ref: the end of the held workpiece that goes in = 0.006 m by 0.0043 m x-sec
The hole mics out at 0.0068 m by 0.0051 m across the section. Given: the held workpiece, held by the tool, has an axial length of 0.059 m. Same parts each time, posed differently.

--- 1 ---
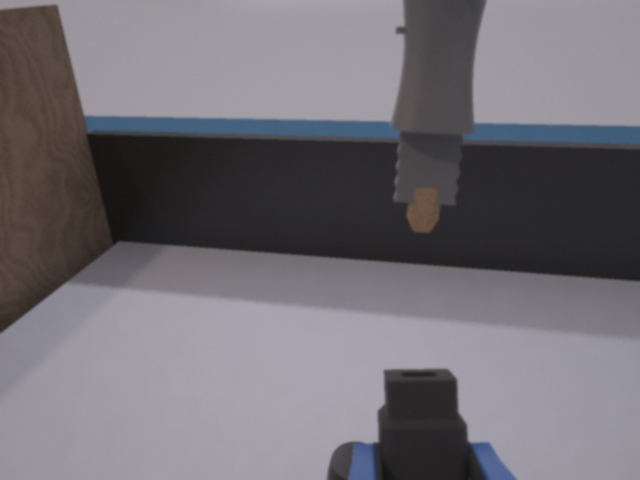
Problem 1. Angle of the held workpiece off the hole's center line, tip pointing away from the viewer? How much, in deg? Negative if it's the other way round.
+20
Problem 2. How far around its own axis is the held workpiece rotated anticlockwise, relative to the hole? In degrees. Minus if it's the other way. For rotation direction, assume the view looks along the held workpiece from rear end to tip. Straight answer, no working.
-1
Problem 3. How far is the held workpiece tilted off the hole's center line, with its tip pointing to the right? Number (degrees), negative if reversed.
-7
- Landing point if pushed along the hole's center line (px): (425, 374)

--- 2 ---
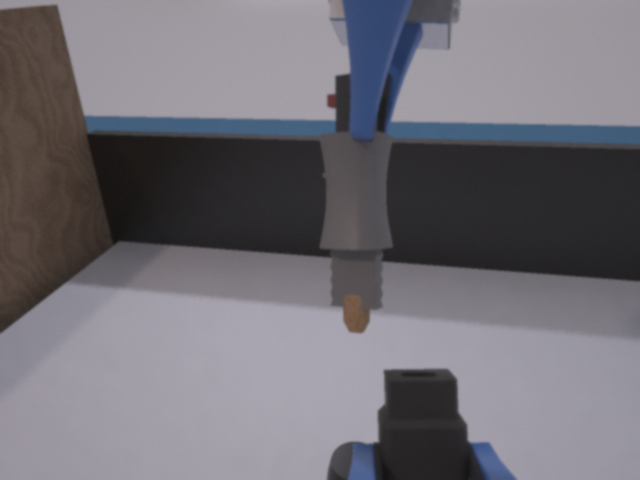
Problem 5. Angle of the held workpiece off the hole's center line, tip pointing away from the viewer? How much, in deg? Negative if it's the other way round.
+6
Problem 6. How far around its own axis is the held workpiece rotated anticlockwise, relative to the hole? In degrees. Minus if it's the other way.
-25
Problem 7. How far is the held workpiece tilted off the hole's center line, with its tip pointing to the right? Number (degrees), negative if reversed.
-2
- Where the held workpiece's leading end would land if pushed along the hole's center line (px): (357, 358)

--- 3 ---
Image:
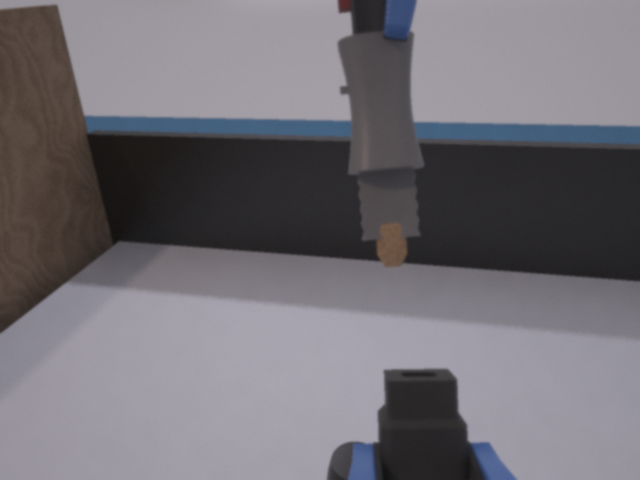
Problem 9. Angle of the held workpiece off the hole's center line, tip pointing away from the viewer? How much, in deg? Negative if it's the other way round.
+7
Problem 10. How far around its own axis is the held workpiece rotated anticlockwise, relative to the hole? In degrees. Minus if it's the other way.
0
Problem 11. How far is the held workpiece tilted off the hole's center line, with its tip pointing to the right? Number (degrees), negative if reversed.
+3
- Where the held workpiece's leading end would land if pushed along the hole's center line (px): (396, 369)

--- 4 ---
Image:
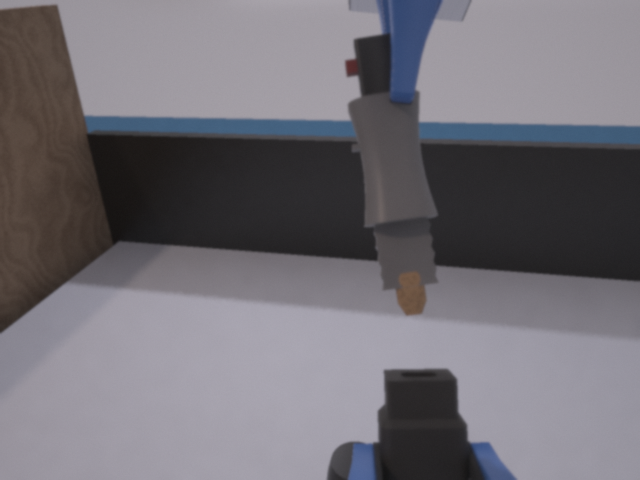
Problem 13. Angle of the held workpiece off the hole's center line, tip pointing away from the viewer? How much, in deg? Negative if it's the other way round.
+2
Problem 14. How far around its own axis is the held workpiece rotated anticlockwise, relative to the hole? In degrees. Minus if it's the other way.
0
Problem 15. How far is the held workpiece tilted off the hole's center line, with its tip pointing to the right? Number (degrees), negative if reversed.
+6
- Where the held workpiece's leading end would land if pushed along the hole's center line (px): (415, 366)

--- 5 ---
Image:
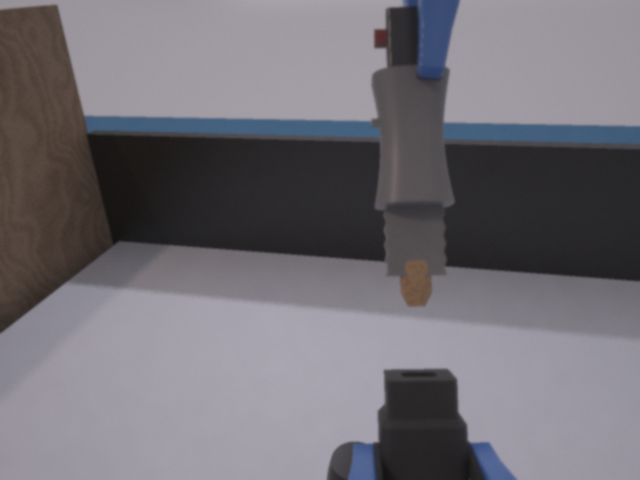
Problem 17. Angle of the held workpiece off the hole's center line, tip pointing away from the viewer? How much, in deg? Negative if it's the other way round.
0
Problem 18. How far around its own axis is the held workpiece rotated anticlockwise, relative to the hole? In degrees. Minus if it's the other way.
0
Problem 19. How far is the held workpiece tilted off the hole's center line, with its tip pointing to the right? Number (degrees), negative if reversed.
0
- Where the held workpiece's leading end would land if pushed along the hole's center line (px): (418, 374)

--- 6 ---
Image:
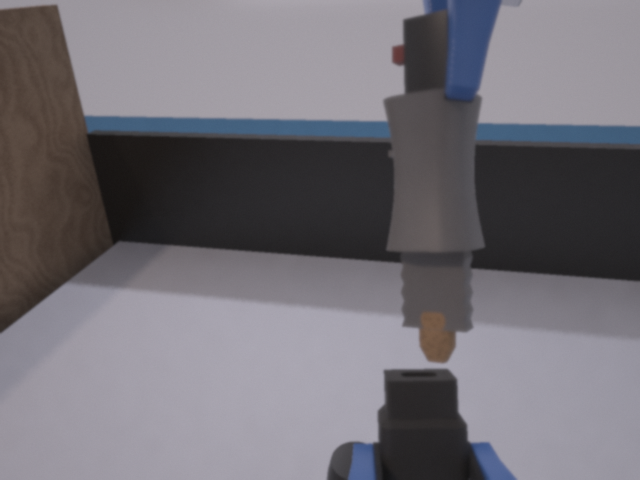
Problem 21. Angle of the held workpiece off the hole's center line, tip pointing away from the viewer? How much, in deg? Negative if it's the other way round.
+6
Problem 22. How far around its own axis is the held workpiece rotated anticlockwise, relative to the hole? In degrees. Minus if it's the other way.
-29
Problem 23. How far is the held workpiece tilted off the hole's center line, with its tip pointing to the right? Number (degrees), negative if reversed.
-1
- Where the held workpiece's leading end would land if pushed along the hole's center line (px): (438, 386)

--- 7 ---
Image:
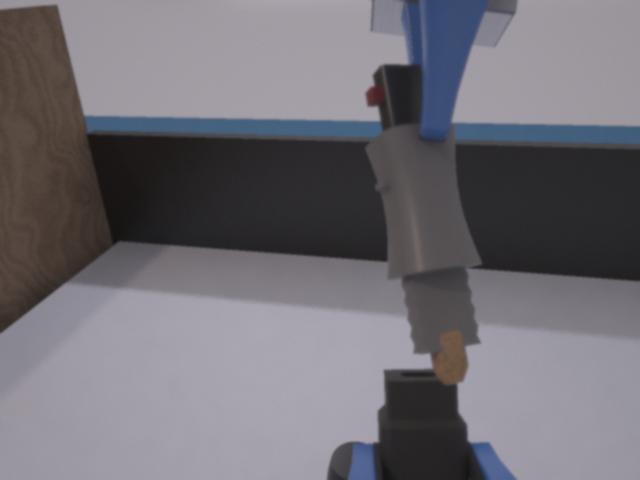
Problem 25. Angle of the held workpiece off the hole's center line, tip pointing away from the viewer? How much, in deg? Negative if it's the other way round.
-4
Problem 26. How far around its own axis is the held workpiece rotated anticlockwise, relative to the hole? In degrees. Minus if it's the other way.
+21
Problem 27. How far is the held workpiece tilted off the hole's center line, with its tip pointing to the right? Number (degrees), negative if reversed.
+8
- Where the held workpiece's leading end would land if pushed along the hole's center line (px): (453, 385)

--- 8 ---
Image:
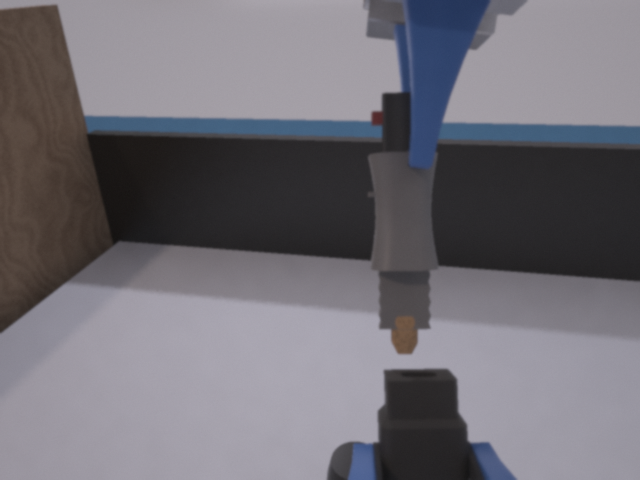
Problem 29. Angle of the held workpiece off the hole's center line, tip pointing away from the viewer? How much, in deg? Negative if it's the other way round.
+5
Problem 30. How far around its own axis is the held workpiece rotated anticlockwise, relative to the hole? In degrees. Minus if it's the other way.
0
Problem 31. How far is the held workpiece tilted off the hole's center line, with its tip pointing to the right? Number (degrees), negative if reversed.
-1
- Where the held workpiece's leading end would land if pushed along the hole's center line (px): (404, 357)
